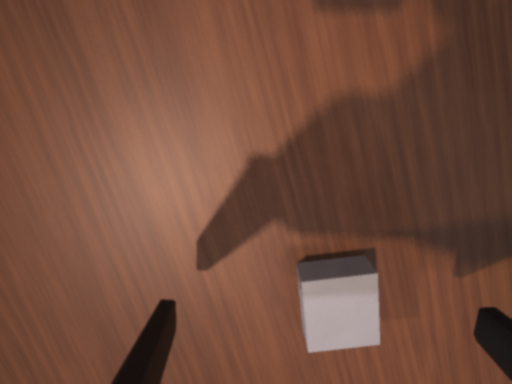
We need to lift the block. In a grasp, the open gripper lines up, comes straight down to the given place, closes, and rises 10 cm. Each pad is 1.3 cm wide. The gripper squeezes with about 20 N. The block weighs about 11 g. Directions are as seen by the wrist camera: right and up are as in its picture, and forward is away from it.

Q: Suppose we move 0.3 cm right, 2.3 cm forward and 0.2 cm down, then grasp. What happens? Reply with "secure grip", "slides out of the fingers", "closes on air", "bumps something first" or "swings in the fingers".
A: secure grip
